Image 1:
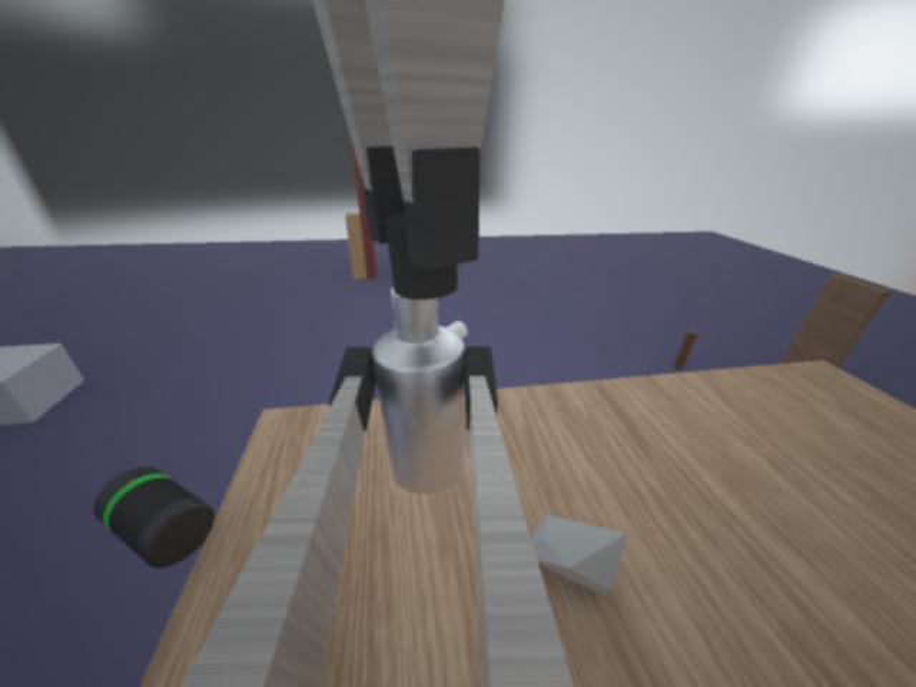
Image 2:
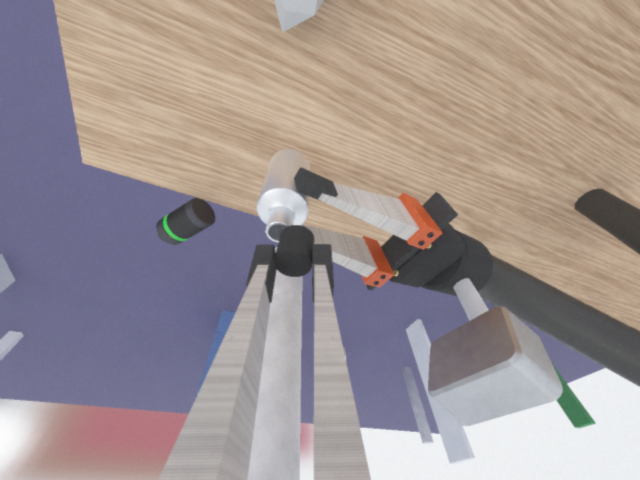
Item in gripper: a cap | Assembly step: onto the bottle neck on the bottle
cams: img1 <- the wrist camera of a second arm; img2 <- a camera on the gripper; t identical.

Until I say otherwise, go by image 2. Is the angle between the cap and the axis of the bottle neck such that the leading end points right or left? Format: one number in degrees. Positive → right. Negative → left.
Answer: 3.2
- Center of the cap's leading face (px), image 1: (426, 288)
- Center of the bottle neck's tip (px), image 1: (413, 288)
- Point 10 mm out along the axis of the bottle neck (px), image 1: (410, 254)
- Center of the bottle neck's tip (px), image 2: (278, 232)
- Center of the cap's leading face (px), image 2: (297, 237)
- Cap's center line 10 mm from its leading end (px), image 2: (295, 251)
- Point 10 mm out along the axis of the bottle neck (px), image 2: (276, 246)
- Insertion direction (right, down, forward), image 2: [-0.01, -0.66, 0.75]
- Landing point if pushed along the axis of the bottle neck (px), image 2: (297, 233)
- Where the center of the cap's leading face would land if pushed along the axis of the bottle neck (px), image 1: (427, 300)
